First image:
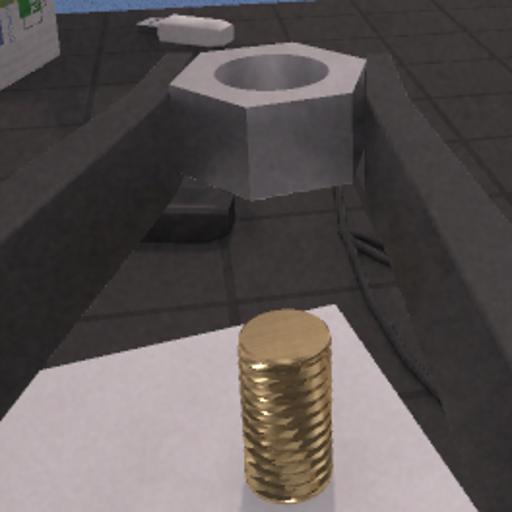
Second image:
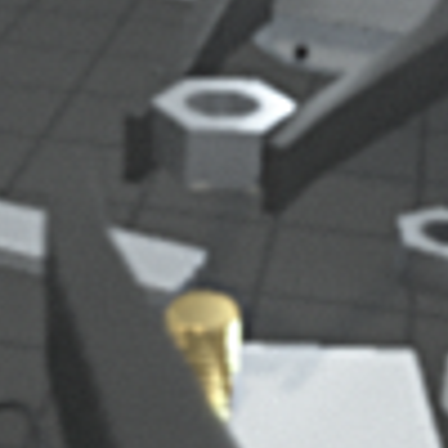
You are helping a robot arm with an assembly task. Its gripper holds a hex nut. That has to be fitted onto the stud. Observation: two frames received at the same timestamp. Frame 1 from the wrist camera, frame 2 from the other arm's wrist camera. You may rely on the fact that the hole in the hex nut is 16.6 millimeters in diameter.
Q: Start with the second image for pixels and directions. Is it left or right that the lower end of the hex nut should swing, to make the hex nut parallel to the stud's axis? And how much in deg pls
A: 0.0 degrees
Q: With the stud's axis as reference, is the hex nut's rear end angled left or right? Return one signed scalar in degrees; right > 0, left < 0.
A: 0.0
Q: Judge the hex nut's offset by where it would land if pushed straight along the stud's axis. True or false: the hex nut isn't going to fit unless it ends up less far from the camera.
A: True
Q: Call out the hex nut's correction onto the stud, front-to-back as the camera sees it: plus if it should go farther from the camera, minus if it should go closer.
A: -4.6 mm
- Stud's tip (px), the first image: (284, 333)
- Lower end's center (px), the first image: (275, 157)
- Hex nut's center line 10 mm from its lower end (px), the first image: (272, 94)
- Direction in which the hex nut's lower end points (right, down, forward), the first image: [0.00, 0.94, 0.34]
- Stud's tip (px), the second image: (203, 309)
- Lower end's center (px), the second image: (219, 162)
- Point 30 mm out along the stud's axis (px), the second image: (210, 189)
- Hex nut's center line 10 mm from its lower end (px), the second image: (222, 119)
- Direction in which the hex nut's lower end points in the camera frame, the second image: [-0.03, 0.88, 0.47]
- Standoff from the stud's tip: 34.2 mm
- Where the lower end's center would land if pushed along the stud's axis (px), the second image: (211, 299)
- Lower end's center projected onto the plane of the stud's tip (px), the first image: (282, 351)
